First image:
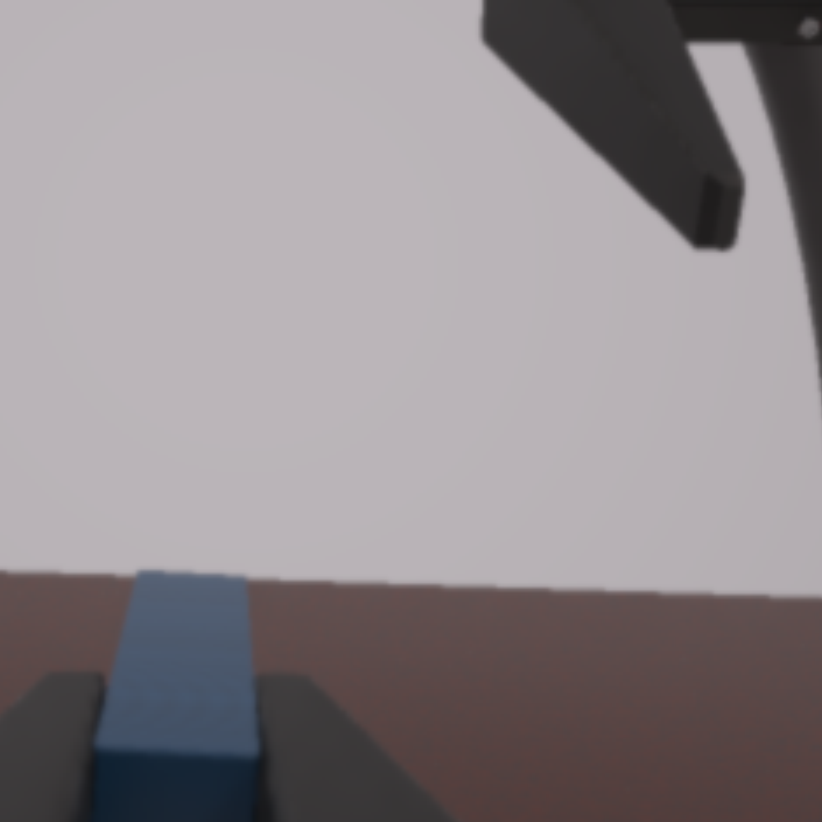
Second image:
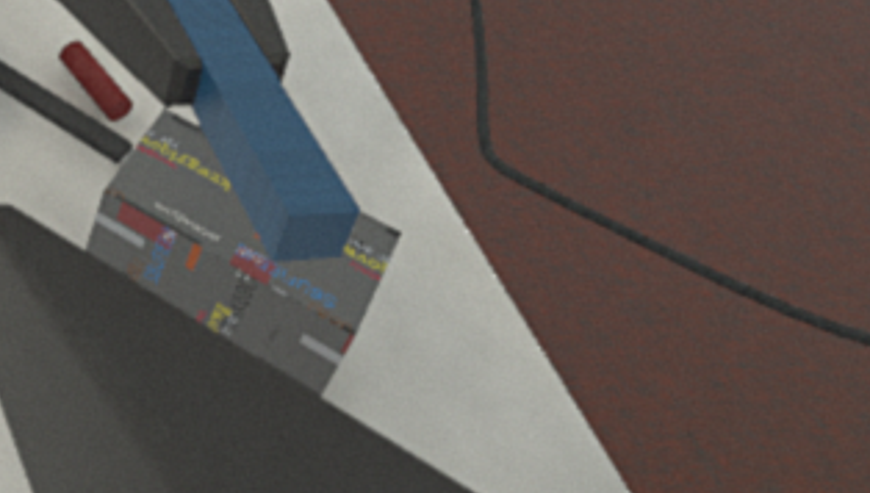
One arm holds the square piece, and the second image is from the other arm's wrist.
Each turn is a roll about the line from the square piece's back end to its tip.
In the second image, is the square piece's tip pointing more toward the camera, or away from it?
Toward
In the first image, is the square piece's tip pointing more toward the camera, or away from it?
Away
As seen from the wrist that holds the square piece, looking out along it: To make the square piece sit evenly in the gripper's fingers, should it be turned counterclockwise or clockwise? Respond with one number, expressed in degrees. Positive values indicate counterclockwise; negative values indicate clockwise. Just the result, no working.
2
